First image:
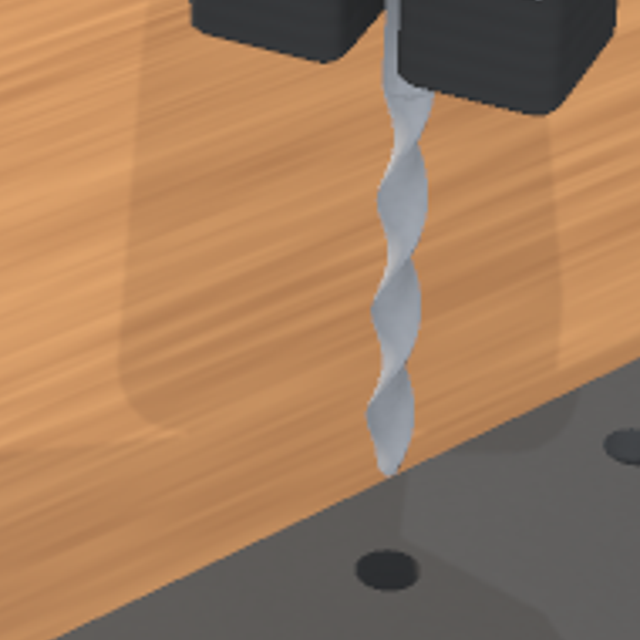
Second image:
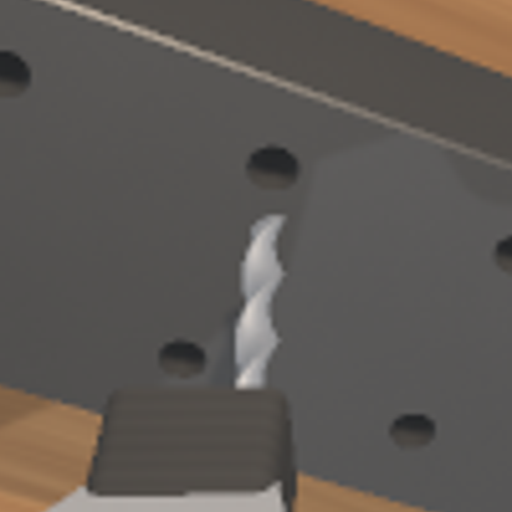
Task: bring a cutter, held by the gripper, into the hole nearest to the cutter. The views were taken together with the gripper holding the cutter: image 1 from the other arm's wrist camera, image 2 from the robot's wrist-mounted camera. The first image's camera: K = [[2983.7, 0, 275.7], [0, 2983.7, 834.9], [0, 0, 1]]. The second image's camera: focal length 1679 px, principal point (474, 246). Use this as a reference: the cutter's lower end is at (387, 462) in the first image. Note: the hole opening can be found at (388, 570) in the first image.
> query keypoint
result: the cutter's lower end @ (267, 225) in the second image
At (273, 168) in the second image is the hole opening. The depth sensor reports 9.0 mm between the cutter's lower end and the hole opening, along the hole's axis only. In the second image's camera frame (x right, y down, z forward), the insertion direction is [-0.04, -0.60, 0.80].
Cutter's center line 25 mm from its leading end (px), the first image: (406, 131)
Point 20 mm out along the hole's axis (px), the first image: (402, 326)
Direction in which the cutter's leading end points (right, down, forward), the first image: [-0.02, 0.73, 0.68]
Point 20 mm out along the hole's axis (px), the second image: (259, 314)
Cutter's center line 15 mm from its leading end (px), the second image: (256, 343)
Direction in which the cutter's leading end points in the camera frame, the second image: [-0.04, -0.60, 0.80]
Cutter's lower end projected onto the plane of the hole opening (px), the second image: (273, 163)
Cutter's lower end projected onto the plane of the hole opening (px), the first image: (381, 567)

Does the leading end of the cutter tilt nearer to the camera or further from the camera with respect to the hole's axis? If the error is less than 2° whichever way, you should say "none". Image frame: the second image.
none

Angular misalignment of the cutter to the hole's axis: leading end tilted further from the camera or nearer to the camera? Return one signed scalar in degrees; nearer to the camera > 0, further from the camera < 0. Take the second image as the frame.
0

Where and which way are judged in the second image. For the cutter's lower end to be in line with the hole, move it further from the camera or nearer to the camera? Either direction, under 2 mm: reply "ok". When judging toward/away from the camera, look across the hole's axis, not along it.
ok
